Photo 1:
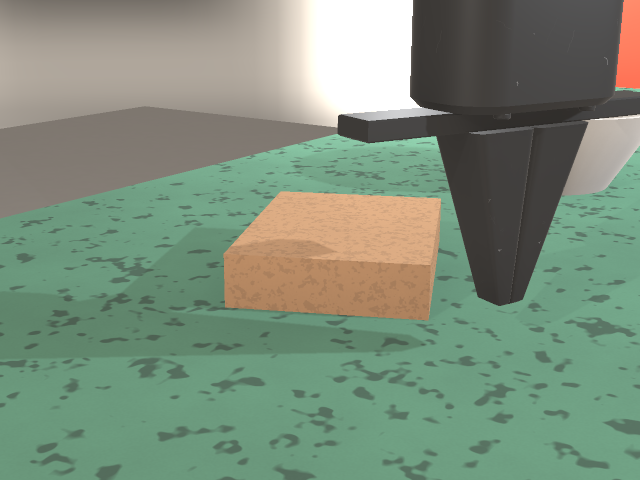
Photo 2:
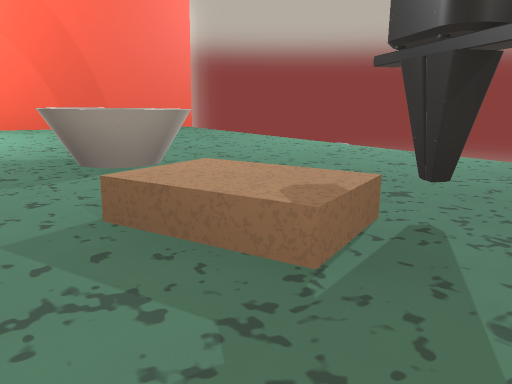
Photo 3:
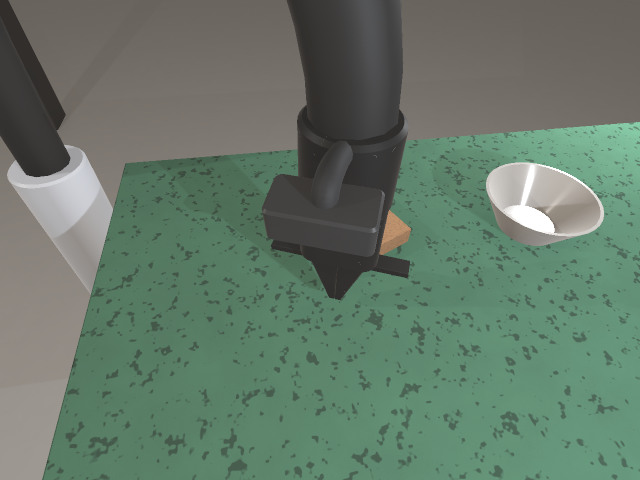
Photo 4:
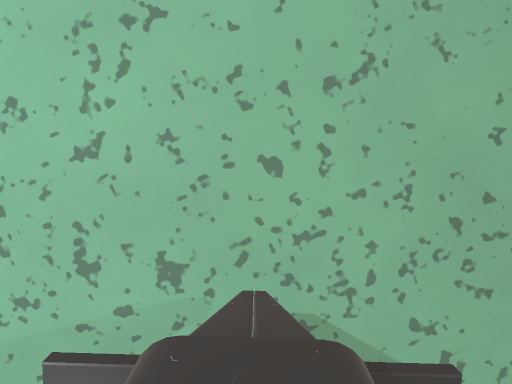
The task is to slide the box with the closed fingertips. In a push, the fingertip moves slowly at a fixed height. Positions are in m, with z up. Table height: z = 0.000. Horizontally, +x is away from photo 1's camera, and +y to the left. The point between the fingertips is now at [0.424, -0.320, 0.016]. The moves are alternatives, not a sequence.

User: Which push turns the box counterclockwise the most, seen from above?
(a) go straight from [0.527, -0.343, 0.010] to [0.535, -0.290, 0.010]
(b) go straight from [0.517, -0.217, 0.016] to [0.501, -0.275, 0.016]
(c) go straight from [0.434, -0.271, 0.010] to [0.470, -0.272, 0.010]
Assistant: (a)

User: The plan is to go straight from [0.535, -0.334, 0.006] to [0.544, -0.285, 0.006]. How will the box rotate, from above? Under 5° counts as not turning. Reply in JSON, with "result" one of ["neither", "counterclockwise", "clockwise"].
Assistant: {"result": "counterclockwise"}

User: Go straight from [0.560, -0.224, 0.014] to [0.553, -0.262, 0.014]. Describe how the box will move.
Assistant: It slides, and turns clockwise by about 20° (seen from above).

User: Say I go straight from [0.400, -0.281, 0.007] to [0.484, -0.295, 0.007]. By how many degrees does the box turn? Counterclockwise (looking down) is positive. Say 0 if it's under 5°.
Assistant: 25

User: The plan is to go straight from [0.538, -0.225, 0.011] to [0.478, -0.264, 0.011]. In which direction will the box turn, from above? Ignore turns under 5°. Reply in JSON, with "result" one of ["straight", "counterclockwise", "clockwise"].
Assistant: {"result": "counterclockwise"}

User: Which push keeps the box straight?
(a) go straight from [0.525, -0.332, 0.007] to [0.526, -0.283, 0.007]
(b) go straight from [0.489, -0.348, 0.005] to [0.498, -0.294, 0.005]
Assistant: (b)

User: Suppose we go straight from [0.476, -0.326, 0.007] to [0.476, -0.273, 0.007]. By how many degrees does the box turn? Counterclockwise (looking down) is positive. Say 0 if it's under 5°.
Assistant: -32

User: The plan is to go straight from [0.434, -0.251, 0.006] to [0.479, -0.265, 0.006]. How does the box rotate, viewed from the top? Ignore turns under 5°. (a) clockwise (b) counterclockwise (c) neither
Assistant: c

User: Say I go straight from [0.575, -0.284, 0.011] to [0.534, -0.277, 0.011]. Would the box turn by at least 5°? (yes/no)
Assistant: no

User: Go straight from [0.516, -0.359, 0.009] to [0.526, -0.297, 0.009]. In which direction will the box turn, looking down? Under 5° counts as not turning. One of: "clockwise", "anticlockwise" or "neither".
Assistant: anticlockwise

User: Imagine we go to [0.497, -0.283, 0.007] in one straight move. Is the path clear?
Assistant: No

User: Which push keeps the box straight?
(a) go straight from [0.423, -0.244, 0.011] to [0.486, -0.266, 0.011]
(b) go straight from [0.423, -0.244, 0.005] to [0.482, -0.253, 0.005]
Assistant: (a)

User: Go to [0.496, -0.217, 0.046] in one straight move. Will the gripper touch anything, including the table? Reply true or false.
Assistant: false
